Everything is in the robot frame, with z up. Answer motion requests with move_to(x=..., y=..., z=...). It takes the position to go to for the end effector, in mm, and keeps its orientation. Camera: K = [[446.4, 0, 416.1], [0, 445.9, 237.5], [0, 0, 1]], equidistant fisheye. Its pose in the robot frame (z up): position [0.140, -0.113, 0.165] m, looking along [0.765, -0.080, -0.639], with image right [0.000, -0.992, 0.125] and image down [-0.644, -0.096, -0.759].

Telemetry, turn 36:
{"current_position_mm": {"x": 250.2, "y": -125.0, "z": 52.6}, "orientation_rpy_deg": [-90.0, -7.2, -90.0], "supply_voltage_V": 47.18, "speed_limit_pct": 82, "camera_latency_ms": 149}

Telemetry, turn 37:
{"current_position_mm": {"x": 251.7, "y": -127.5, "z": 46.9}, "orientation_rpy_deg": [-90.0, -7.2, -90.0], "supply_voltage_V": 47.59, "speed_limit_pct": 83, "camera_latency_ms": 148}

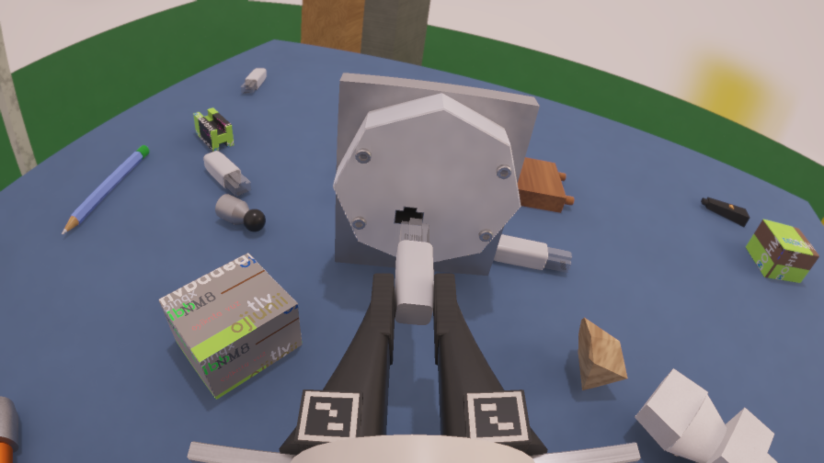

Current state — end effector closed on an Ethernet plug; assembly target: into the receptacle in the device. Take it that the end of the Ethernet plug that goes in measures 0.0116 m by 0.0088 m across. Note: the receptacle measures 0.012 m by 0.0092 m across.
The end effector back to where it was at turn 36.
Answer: move_to(x=250.2, y=-125.0, z=52.6)
